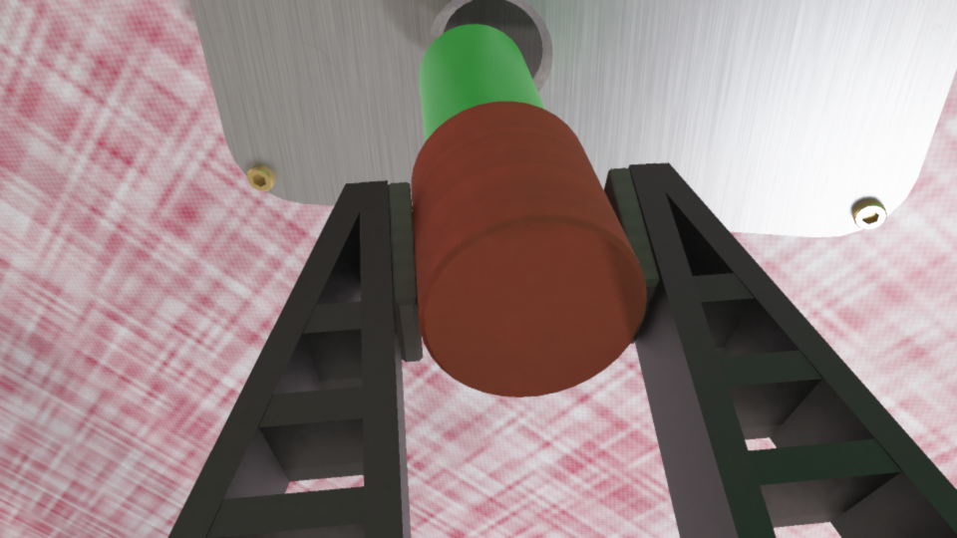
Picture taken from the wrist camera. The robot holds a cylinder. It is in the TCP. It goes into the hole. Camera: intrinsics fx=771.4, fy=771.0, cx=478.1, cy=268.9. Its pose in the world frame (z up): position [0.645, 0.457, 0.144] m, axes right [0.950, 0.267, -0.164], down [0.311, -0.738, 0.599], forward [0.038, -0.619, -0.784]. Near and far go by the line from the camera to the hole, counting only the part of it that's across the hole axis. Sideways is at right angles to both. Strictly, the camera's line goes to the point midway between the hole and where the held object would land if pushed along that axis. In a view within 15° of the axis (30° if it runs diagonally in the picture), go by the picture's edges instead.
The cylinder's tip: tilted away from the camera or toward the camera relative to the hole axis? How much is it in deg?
8° away
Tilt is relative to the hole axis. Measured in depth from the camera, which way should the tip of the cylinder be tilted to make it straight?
Toward the camera
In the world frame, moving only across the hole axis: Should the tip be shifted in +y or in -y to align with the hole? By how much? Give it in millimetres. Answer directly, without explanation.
0.2 mm +y
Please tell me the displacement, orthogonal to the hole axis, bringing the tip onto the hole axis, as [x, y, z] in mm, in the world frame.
[1.0, 0.2, 0.0]
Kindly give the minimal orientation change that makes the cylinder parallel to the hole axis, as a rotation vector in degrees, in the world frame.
[7, -14, 0]
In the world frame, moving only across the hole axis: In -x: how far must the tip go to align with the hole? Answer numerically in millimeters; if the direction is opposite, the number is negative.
-1.0
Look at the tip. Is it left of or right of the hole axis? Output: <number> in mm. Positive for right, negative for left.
-1.0
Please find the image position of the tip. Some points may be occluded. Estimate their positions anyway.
(472, 77)
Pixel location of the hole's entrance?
(489, 53)
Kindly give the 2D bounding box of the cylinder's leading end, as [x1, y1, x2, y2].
[419, 24, 525, 127]
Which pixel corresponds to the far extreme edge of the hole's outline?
(471, 97)
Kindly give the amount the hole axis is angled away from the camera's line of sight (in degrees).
23
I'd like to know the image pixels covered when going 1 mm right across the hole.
6.4
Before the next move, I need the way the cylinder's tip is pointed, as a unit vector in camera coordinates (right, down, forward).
[-0.10, -0.56, 0.82]
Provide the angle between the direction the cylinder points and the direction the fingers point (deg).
22
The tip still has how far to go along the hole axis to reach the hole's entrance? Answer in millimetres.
9.9 mm
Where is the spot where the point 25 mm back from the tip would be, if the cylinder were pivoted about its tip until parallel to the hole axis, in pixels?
(437, 160)
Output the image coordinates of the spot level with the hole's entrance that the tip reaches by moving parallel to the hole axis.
(483, 52)
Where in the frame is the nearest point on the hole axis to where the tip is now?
(479, 78)
